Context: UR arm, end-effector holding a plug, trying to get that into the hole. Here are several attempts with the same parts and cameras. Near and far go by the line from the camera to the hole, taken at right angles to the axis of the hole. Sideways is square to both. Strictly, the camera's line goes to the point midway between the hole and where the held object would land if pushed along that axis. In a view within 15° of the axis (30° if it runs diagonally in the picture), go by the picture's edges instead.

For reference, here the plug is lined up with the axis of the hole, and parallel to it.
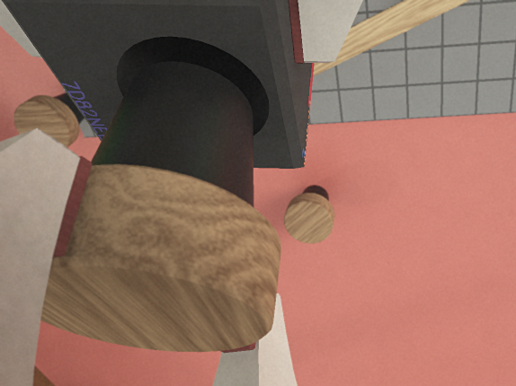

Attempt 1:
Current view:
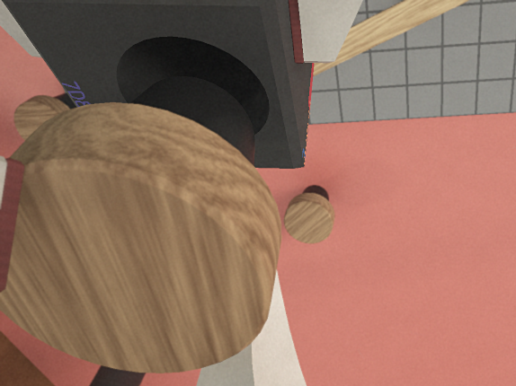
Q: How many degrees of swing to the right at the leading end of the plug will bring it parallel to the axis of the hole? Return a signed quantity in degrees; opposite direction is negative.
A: -7
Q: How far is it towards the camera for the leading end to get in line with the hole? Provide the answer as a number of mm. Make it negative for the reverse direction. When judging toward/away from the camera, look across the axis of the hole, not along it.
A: 3
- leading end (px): [195, 133]
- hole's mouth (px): [195, 97]
